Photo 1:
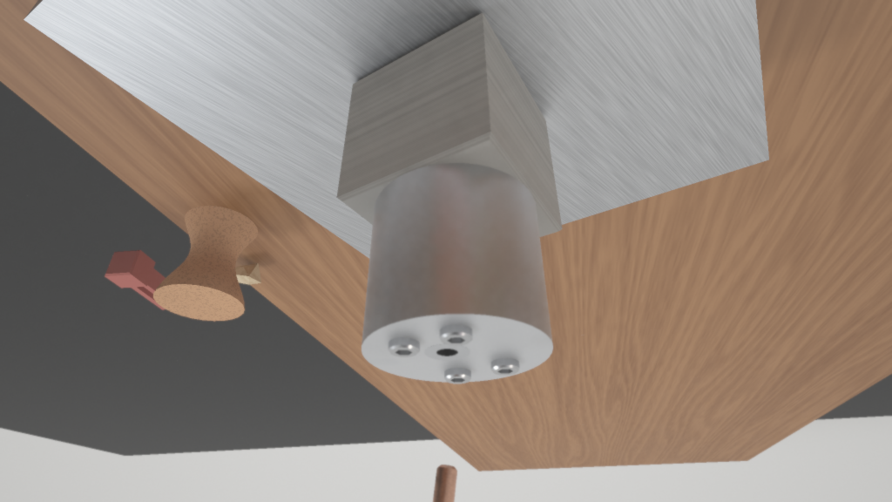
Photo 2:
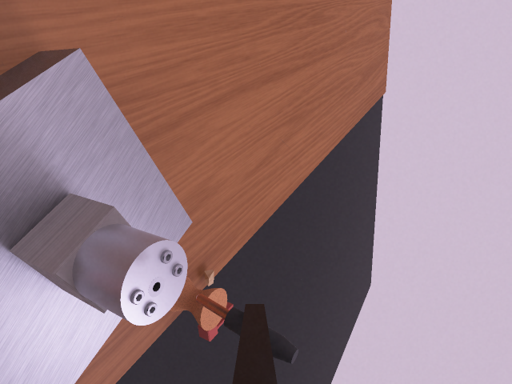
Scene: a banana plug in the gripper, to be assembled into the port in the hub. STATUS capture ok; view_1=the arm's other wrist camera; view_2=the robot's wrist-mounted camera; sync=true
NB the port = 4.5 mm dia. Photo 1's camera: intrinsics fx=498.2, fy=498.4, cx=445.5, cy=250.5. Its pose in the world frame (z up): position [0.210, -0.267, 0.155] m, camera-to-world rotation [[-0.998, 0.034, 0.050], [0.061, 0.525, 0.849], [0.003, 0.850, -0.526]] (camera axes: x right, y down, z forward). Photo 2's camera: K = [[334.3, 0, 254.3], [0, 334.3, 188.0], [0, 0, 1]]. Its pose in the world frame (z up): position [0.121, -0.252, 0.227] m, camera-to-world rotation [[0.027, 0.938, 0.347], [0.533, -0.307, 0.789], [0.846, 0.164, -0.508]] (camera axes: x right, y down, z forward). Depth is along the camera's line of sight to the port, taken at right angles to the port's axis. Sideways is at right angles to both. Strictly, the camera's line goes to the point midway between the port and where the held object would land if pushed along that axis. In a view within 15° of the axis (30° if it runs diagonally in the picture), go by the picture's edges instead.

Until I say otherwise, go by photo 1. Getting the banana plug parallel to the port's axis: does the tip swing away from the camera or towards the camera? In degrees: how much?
2° towards
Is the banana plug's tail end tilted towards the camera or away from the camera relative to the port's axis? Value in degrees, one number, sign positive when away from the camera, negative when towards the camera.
-2
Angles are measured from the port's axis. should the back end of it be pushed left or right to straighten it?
right
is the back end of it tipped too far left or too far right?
left
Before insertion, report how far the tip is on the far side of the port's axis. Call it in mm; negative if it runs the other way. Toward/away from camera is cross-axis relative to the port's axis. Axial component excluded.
4.4
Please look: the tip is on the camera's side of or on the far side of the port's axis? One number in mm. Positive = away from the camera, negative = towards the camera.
4.4
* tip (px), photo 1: [447, 466]
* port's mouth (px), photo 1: [447, 352]
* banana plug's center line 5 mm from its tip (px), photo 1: [444, 494]
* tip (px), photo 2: [198, 297]
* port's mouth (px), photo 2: [156, 286]
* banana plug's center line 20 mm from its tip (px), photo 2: [234, 319]
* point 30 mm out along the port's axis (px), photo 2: [207, 309]
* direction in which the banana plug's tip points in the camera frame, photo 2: [-0.82, -0.29, 0.49]
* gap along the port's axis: 21.1 mm
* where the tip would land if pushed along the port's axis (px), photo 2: [163, 282]
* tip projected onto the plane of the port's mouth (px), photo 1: [447, 359]
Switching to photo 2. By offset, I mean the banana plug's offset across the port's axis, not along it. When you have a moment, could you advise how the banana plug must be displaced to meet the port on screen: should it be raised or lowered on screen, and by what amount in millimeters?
Lowered, 3.1 mm
